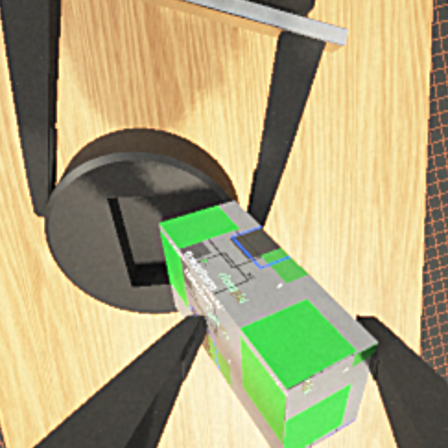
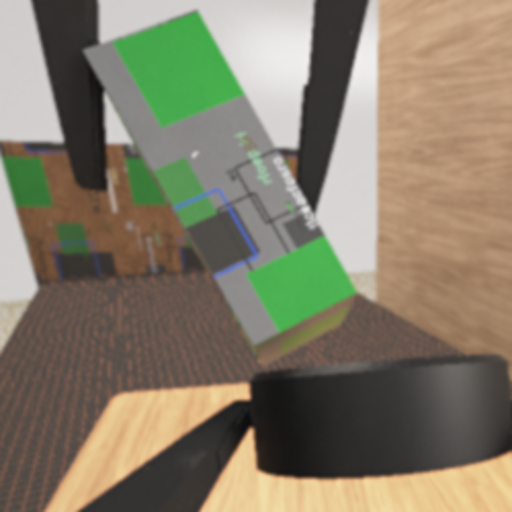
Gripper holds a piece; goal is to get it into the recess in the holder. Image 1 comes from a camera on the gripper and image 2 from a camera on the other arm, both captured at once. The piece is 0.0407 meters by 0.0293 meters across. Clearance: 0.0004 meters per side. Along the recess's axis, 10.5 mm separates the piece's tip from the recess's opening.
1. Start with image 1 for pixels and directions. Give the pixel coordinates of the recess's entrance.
(159, 243)
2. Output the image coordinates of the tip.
(203, 255)
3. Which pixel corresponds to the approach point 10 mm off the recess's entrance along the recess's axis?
(158, 257)
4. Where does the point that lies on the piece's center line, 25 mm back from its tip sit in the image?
(234, 293)
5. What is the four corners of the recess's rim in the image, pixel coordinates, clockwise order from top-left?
(106, 198), (191, 193), (203, 281), (131, 287)
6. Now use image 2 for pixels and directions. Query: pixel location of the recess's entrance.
(365, 365)
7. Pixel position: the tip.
(304, 333)
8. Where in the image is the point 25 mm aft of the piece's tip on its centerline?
(260, 257)
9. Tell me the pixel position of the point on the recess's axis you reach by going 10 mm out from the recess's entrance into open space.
(362, 332)
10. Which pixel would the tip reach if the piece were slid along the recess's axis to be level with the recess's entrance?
(307, 369)
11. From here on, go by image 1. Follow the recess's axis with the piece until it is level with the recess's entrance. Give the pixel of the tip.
(203, 241)
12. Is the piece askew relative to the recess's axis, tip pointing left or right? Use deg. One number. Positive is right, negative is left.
-25
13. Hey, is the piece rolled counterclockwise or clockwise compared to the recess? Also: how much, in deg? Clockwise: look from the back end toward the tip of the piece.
0 deg
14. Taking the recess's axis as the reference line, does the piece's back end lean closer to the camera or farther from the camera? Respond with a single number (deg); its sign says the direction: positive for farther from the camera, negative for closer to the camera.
+1
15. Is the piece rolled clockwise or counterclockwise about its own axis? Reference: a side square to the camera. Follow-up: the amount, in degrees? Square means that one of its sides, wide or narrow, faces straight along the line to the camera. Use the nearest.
25 deg clockwise
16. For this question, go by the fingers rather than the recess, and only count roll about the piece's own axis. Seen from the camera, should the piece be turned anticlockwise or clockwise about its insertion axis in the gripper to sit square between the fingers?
Anticlockwise
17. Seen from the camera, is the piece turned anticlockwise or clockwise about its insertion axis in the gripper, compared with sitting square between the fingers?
Clockwise
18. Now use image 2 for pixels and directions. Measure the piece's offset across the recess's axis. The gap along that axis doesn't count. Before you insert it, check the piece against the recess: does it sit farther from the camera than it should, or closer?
Closer
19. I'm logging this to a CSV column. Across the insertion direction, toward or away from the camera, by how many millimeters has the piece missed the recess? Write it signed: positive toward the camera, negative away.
1.8
